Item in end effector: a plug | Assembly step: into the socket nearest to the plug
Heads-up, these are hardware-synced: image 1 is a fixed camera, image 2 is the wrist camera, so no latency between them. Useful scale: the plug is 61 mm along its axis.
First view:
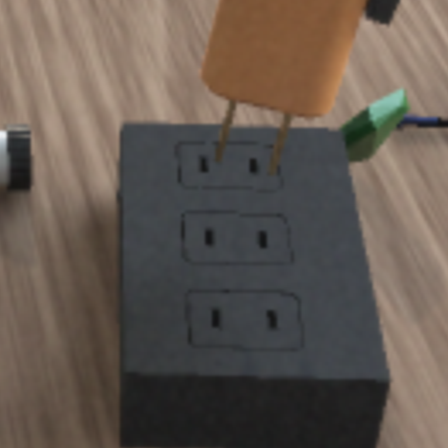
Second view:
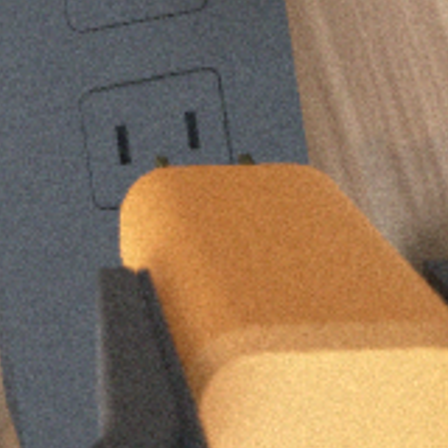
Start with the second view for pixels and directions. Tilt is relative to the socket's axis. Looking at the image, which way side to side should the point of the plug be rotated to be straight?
Left
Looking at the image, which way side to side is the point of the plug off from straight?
Right
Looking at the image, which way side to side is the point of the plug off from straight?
Right
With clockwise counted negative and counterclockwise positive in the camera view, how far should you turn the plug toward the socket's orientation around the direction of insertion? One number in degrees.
+8°
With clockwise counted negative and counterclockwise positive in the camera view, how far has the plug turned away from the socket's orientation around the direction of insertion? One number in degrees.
-8°
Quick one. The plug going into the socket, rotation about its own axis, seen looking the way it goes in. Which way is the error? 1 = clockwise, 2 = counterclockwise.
1
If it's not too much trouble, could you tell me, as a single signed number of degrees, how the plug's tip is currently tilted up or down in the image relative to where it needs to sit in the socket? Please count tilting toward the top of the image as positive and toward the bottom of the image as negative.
+5°
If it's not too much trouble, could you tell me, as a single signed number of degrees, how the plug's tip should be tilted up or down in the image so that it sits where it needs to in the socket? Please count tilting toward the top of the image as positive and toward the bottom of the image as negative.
-5°
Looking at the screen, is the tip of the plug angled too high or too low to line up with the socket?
Too high
